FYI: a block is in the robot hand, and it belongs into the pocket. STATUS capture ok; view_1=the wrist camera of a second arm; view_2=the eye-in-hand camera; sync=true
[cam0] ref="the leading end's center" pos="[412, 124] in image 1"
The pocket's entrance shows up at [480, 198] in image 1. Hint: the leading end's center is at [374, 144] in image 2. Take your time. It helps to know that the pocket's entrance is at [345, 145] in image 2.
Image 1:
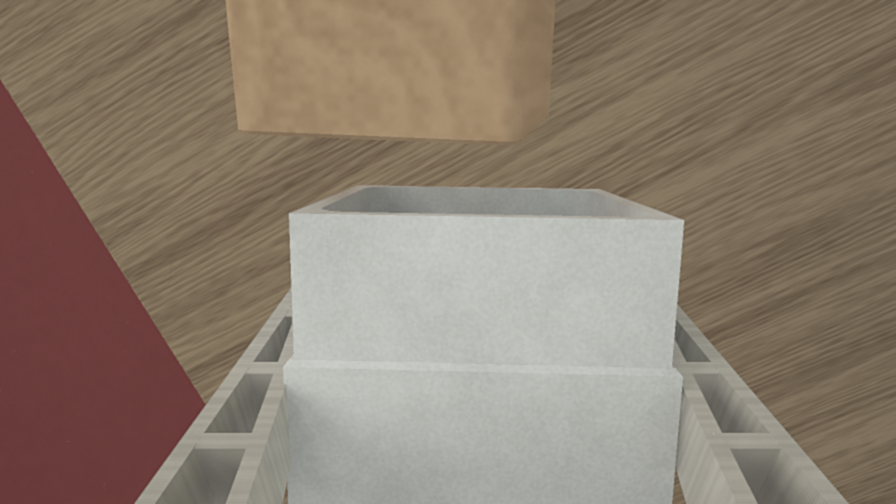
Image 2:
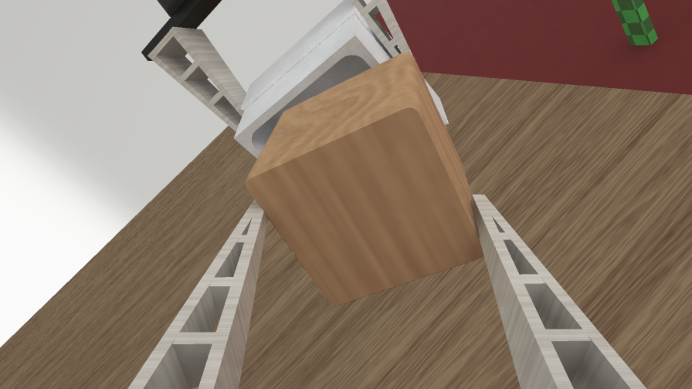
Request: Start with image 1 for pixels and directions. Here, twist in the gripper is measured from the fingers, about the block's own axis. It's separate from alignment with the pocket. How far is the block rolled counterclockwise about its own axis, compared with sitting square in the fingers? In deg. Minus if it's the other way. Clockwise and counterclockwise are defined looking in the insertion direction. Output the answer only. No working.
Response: 27
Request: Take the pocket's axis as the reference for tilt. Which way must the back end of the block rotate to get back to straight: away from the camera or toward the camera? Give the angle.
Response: Away from the camera, 8°
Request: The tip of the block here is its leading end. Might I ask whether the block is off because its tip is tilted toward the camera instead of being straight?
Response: No
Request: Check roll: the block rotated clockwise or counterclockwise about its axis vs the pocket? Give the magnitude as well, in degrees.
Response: clockwise, 12°
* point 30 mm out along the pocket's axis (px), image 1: [484, 56]
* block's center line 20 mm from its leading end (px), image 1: [411, 24]
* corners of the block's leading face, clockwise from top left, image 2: [280, 114], [409, 51], [464, 173], [345, 219]
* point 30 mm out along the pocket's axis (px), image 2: [345, 187]
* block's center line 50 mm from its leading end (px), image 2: [367, 217]
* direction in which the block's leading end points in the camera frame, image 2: [0.08, -0.51, 0.85]
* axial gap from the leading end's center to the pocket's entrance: 16 mm
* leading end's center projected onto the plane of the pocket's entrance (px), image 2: [372, 124]
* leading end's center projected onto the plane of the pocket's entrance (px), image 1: [412, 197]
